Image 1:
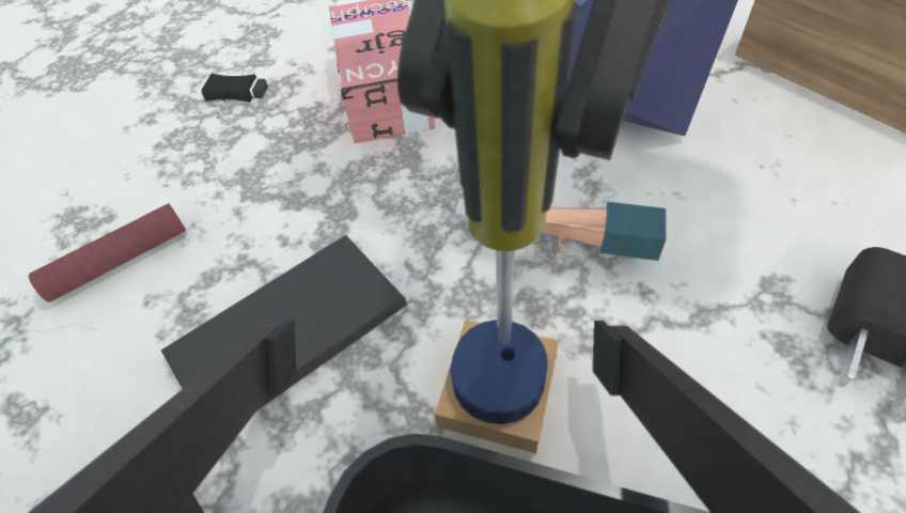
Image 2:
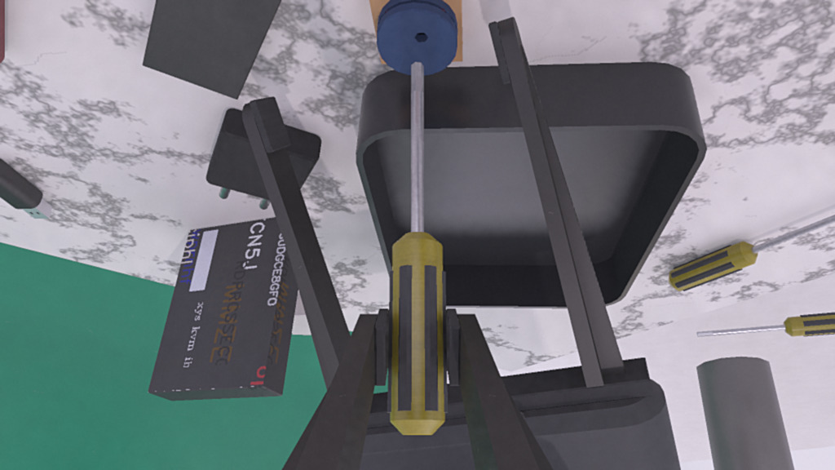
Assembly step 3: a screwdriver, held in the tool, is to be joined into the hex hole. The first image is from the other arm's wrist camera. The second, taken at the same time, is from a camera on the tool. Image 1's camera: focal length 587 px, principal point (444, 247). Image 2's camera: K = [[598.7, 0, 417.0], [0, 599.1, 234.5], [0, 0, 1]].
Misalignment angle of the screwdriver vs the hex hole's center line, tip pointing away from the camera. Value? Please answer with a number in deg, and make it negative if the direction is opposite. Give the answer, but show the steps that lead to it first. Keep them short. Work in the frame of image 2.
If it were straight, the screwdriver would be seen about 46° from end-on
It's seen about 54° from end-on
Its back end leans 54 - 46 = 8° away from the camera, so its tip points towards the camera
=> -8
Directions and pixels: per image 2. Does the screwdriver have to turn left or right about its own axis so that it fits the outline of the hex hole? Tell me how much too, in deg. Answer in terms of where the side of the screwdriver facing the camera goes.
Left, 14 degrees
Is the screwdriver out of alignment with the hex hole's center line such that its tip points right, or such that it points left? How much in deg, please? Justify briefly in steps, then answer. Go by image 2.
Tip at (417, 64)
50 mm back along its center line: (417, 223)
If it were straight, that would be at (408, 210)
The difference has a component of 9.4 px right
At about 3.84 px/mm, that's 9.4 / 3.84 = 2.4 mm
Its back end leans asin(2.4 / 50) = 3° that way, so its tip points left
=> Left, 3 degrees
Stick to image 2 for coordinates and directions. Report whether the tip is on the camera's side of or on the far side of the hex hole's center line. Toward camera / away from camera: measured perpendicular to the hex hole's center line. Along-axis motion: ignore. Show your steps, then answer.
Image 2: tip at (417, 64), hex hole at (421, 37)
Image 1: tip at (504, 338), hex hole at (508, 354)
Let g be the gap along the axis, d the offset away from image 2's camera, and s the offset to the right in image 2
s ≈ -0.7 mm
In image 2 it looks 7.7 mm out along the axis: 0.69 g + 0.73 d = 7.7
In image 1 it looks 3.7 mm out along the axis: 0.46 g - 0.84 d - 0.29 s = 3.7
Solving: g = 9.9 mm, d = 1.2 mm
=> Far side
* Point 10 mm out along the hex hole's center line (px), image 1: (508, 335)
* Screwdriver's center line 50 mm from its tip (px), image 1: (505, 237)
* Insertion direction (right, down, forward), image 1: [0.07, 0.61, 0.79]
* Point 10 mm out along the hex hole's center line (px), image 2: (420, 62)
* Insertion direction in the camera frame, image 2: [0.04, -0.88, 0.48]
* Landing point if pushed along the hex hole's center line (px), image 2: (418, 40)
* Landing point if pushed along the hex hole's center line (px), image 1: (503, 357)
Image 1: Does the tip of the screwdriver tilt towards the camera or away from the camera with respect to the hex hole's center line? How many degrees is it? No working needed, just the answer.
Away, 9 degrees
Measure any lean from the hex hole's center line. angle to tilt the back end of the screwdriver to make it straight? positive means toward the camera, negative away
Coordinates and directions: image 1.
-9°
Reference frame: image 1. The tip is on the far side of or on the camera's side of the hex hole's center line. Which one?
Camera's side
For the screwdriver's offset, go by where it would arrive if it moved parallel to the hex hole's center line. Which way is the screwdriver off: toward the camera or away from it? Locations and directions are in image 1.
Toward the camera, 1.0 mm.
